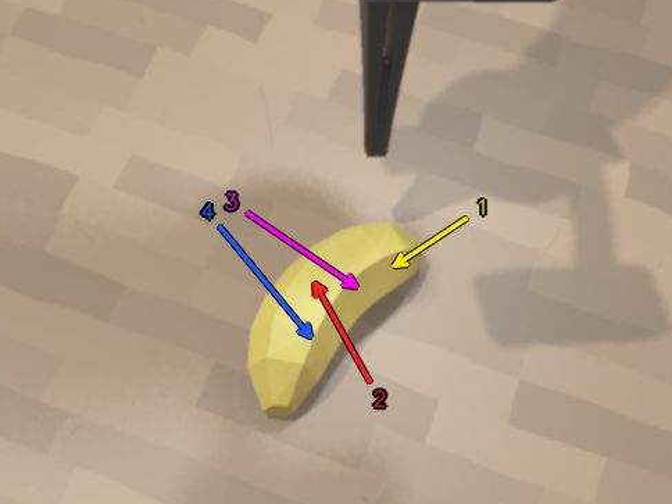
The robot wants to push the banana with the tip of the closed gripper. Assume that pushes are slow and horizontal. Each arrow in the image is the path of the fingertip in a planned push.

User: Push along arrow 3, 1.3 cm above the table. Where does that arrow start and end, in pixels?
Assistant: From (247, 213) to (355, 286)

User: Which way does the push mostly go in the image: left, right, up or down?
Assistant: right

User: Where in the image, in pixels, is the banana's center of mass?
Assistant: (327, 299)

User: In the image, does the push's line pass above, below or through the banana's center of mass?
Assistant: Above it

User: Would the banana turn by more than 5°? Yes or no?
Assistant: Yes
